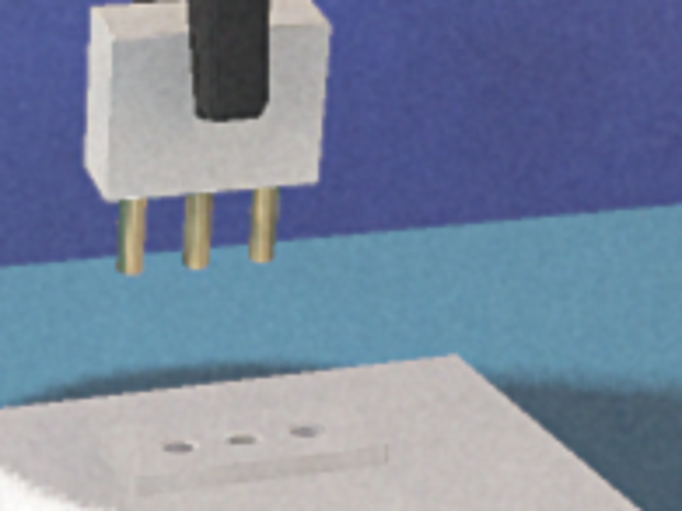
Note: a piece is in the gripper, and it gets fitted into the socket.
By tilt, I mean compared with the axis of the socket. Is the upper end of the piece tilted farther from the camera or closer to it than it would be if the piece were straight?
closer

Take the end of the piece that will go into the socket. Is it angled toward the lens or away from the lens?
Away from the lens
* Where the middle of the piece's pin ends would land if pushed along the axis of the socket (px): (198, 443)
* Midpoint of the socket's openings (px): (242, 437)
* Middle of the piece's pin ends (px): (195, 262)

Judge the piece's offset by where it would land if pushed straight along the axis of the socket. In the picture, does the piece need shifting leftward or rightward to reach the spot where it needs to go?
It needs shifting rightward.

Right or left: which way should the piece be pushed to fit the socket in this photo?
It should be pushed to the right.
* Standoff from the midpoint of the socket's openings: 22.6 mm
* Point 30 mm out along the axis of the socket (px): (239, 196)
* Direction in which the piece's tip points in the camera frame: [-0.04, 0.87, 0.49]
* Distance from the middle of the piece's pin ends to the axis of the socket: 5.6 mm
